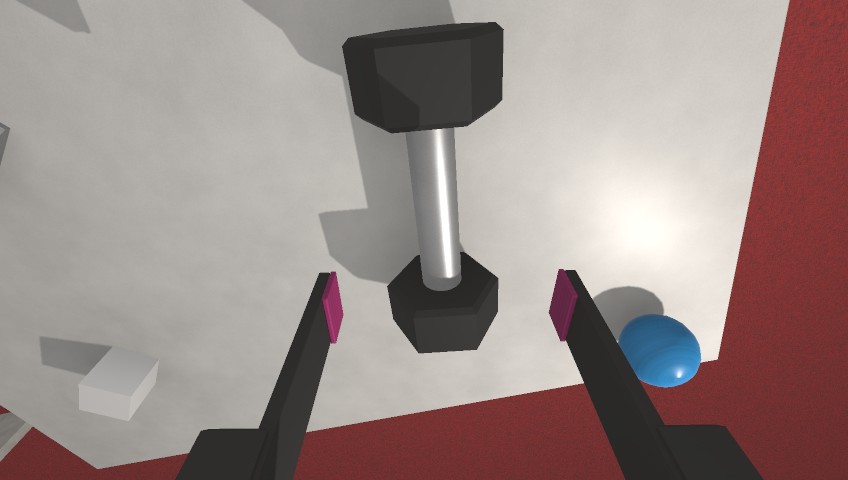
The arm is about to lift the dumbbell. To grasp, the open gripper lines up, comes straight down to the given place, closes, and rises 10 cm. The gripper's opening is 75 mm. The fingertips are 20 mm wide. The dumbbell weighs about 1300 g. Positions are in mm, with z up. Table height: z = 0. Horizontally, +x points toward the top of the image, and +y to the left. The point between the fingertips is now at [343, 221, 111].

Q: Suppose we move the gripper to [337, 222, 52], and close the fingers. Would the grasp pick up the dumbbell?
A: No
